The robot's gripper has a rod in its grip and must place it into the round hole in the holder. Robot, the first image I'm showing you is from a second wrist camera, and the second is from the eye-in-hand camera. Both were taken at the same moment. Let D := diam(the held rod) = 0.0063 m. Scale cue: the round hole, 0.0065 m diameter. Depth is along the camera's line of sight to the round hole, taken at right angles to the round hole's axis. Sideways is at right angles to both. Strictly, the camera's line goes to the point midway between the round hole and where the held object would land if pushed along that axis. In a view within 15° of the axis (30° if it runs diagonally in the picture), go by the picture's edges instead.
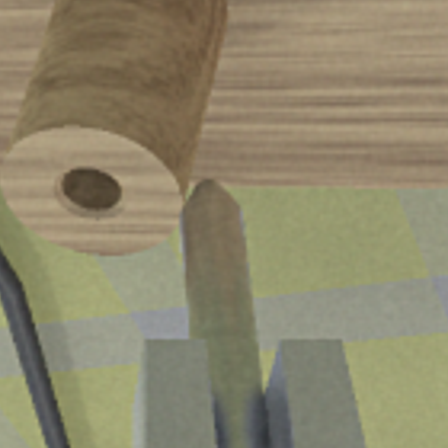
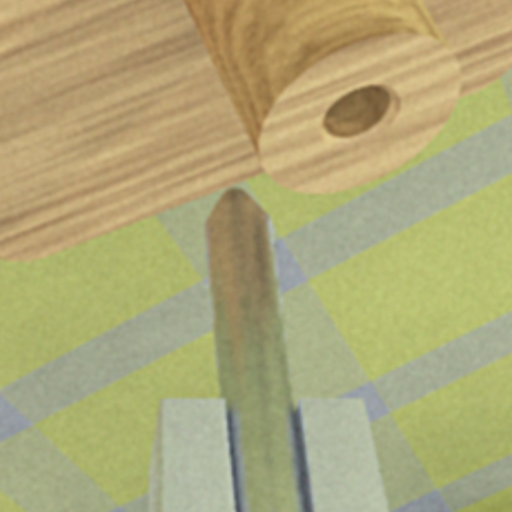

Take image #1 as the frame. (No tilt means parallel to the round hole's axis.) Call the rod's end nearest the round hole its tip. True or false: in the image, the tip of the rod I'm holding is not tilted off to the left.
False
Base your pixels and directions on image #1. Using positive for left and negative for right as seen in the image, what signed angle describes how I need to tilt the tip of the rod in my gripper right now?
-14°
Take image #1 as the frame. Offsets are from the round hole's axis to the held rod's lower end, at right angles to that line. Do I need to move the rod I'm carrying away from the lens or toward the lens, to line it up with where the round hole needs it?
I need to move it away from the lens.
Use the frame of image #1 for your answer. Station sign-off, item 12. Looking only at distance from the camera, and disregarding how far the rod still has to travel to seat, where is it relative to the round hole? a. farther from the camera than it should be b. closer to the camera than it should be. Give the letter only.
b
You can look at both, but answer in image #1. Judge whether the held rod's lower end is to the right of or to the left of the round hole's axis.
Right
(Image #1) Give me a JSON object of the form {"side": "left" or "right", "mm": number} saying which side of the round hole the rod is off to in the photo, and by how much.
{"side": "right", "mm": 11.3}
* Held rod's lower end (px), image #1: (207, 187)
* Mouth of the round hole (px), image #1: (90, 194)
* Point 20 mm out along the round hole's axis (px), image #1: (46, 346)
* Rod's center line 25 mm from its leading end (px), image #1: (229, 396)
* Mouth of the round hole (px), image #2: (359, 117)
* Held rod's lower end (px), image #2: (234, 196)
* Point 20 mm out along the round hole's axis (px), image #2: (446, 280)
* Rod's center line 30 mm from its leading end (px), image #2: (263, 464)
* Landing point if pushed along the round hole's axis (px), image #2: (229, 186)
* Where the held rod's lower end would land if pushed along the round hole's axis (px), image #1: (209, 177)
